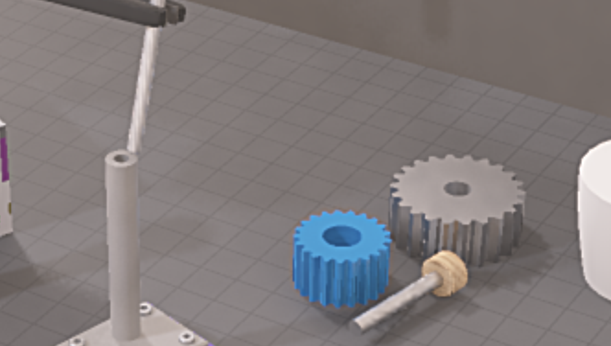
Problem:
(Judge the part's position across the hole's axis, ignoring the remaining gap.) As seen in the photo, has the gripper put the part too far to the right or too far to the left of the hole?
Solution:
It has put it too far to the right.
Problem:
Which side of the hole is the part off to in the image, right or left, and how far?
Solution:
Right, 4.0 mm
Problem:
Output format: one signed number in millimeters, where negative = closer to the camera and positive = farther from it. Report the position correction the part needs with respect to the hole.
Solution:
-1.9
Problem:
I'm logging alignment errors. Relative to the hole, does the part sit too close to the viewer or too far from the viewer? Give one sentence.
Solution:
It sits too far from the viewer.
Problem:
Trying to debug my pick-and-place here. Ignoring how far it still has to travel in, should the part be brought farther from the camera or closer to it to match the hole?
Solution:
Closer
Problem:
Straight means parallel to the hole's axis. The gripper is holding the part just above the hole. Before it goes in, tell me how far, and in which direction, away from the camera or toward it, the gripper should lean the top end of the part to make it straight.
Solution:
13 degrees, toward the camera
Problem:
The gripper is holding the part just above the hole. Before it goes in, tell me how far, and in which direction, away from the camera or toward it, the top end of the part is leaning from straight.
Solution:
13 degrees, away from the camera
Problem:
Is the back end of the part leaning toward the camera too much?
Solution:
No
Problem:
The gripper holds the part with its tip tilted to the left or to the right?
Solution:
The tip is tilted to the left.
